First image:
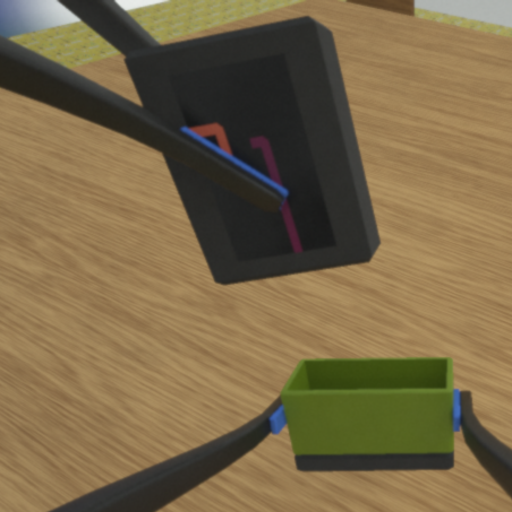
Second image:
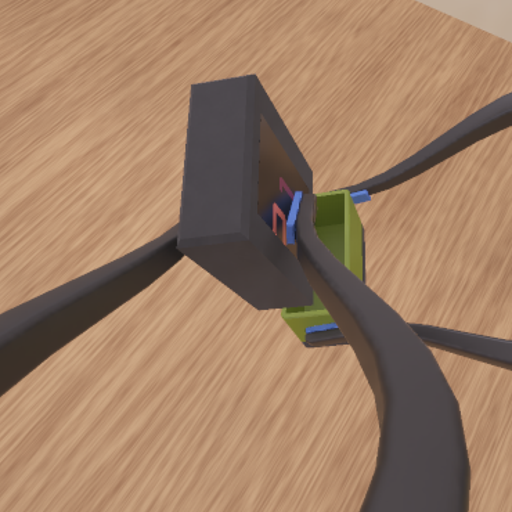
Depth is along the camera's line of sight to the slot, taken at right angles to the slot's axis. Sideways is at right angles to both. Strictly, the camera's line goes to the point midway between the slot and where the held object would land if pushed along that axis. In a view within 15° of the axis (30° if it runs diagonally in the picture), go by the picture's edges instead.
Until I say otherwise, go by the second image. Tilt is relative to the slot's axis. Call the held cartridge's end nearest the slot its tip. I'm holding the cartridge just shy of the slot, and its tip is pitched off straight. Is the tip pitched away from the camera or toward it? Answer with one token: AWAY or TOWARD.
AWAY

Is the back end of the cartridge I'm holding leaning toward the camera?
Yes.

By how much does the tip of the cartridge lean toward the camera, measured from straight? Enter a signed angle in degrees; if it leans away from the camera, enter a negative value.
-8°

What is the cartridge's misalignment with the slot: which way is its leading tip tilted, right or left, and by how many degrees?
Right, 4 degrees

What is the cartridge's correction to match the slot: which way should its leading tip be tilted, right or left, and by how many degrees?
Left, 4 degrees

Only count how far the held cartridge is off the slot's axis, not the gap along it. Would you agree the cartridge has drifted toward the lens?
Yes

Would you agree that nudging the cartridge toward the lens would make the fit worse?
Yes

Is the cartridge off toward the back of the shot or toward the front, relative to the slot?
Toward the front

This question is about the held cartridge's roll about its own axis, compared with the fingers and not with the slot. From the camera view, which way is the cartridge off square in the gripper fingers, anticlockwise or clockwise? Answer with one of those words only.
anticlockwise

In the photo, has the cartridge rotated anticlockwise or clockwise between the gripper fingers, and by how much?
It has rotated 2° anticlockwise between the fingers.

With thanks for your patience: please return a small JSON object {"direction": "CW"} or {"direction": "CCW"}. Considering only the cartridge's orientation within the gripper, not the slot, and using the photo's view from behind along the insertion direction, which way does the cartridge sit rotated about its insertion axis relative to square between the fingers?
{"direction": "CCW"}
